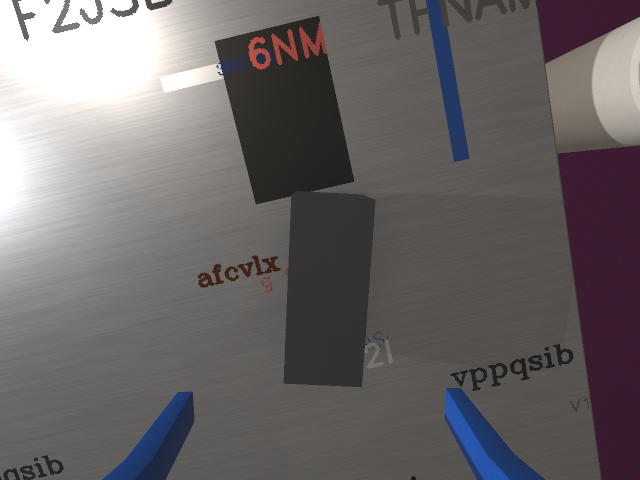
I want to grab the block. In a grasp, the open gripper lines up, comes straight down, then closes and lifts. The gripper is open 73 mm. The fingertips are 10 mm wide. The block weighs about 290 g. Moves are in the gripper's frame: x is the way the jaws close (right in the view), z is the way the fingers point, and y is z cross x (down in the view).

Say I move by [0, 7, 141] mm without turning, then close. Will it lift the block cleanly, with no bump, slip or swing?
Yes.

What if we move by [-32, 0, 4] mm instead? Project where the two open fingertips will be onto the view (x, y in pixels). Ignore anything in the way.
[92, 400] and [335, 397]

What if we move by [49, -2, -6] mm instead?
[365, 410] and [630, 406]
